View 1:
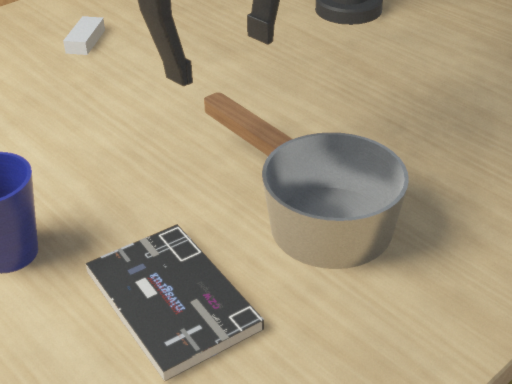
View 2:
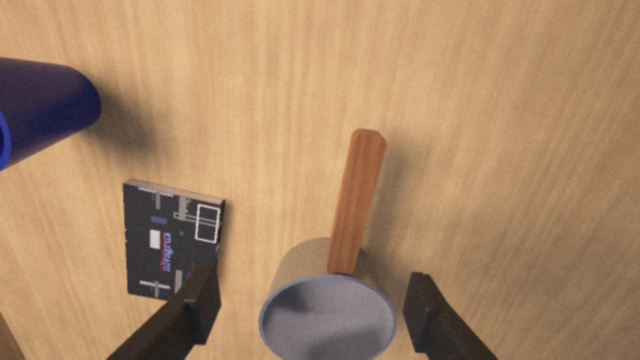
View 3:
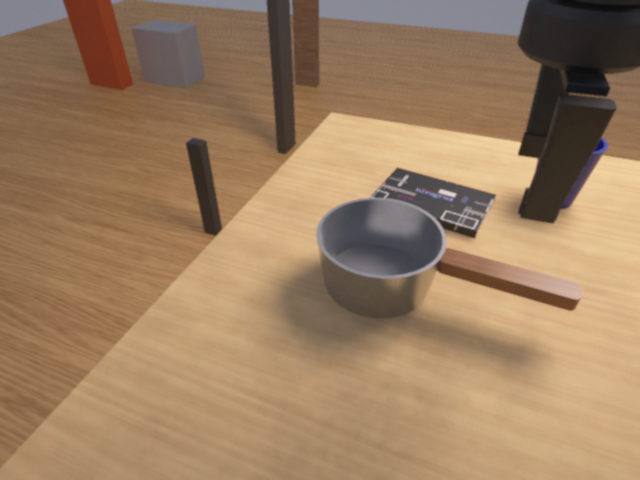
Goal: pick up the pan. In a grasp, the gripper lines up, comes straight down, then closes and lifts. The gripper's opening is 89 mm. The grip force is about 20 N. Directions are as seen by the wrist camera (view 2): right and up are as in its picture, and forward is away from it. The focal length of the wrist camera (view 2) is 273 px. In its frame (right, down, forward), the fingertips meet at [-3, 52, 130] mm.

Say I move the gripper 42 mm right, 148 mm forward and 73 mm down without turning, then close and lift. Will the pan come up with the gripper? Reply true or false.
true

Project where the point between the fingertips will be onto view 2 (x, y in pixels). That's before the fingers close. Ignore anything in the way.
[358, 302]

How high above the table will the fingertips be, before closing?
26 mm
